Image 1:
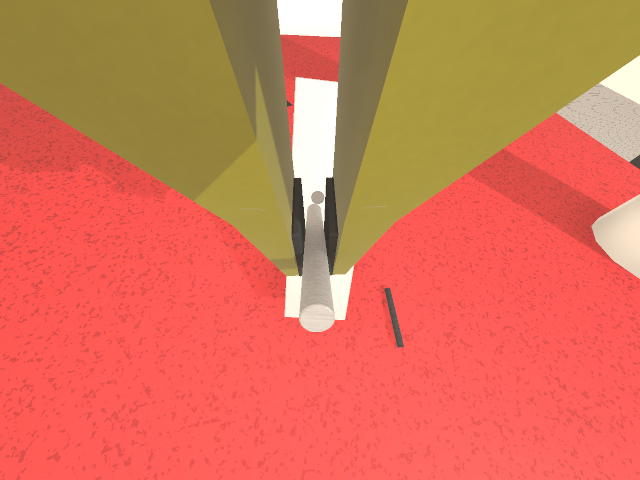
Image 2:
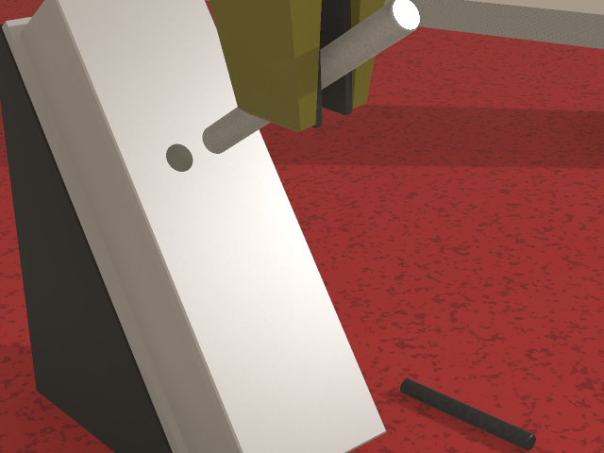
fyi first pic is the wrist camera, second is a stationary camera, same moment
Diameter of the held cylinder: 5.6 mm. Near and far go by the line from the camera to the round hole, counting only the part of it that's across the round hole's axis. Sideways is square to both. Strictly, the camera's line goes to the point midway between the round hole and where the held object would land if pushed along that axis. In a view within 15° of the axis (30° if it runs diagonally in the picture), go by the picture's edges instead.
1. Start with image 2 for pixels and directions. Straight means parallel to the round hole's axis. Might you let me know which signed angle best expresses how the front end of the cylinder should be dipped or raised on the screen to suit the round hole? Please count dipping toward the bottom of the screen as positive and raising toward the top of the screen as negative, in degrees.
+3°
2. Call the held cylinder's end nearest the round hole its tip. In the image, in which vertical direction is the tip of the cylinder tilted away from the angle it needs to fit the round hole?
Up
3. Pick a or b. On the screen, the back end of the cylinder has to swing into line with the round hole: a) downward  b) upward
b
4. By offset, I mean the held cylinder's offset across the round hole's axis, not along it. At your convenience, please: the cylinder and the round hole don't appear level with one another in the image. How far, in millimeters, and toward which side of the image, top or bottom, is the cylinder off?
Toward the bottom, 2 mm
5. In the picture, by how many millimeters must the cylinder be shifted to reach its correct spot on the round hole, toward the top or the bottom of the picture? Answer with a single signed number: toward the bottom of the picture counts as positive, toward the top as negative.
-2 mm
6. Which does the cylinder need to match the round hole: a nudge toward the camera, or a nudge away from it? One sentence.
It needs a nudge away from the camera.
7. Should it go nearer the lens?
No
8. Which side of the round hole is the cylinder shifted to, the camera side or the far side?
The camera side, 2 mm.
